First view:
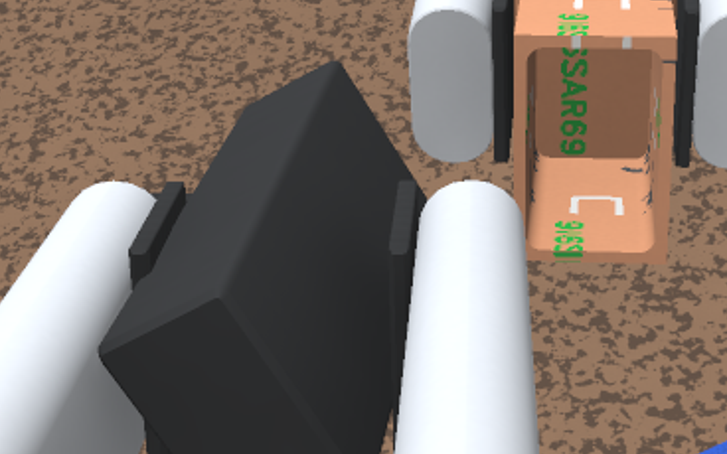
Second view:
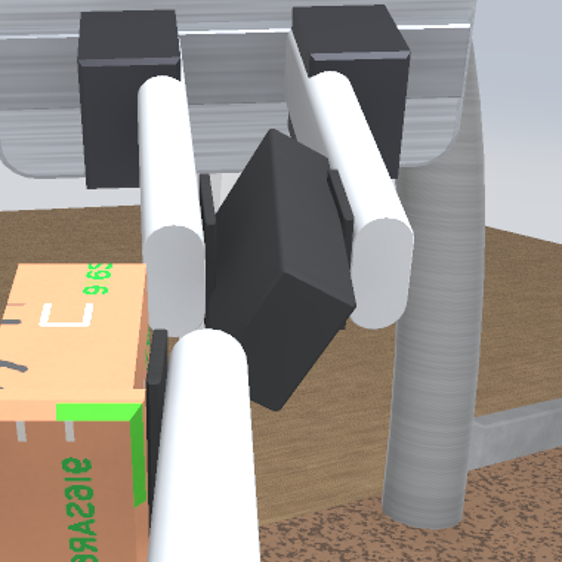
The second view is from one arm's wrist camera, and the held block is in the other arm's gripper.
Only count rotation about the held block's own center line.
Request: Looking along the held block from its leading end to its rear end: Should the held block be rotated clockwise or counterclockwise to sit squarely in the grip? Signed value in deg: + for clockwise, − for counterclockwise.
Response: -29.9
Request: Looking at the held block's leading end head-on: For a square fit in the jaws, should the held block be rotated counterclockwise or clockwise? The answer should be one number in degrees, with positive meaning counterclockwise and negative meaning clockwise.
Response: 29.9
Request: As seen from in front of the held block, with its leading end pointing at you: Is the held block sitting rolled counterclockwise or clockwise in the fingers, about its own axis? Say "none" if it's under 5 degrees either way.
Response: Clockwise
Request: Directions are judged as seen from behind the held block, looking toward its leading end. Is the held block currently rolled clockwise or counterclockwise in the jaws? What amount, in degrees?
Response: Counterclockwise, 29.9 degrees
